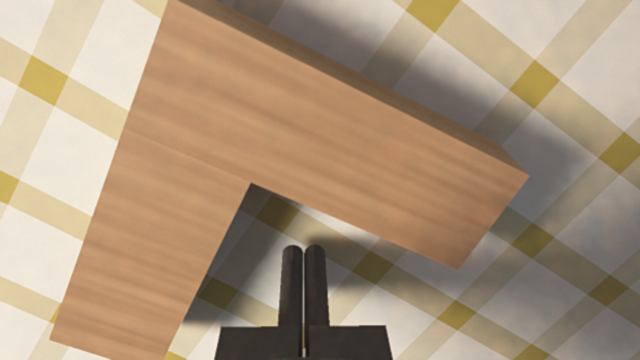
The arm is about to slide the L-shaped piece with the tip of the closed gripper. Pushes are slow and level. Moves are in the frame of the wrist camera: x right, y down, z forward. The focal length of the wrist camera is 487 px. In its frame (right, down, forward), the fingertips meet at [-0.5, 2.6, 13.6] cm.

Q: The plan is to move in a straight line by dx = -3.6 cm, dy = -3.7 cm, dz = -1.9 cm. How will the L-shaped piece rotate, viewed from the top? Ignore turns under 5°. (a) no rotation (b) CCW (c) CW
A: c

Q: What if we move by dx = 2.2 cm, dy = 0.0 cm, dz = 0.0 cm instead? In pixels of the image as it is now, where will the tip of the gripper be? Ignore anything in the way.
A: [384, 271]
